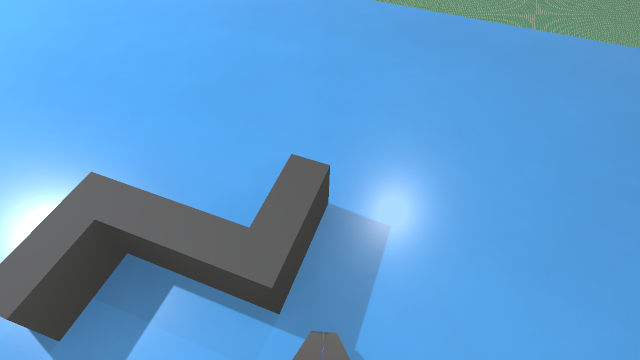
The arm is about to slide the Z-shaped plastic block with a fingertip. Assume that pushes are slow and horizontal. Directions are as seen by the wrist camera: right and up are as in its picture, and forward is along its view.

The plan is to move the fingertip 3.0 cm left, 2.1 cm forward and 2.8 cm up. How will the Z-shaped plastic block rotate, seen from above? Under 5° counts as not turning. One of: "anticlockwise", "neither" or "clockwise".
anticlockwise
